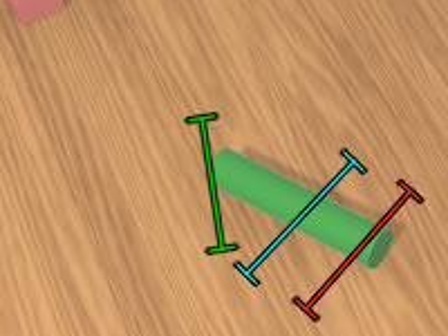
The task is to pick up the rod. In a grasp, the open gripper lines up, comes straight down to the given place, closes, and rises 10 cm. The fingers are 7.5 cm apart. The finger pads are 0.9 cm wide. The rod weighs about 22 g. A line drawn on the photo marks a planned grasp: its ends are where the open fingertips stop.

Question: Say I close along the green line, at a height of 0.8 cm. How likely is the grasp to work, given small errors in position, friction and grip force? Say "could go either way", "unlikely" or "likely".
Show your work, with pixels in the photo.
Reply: Open fingertips: [201, 118] and [222, 249]
Way in: clear.
The fingers overlap it by 1.0 cm from their tips.
They meet a corner or a slope.
That's too steep for friction to hold.
Answer: unlikely
